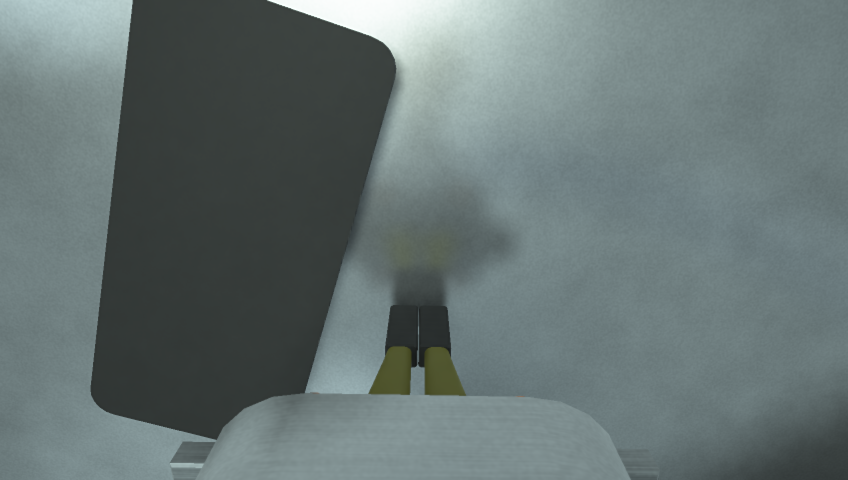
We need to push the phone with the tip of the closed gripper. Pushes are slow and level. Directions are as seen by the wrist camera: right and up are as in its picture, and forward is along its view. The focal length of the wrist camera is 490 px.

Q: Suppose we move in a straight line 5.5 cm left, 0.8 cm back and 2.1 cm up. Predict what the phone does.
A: It slides along with almost no turn.

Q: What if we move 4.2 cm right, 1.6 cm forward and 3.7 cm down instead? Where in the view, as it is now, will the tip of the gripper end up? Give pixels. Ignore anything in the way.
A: [540, 415]
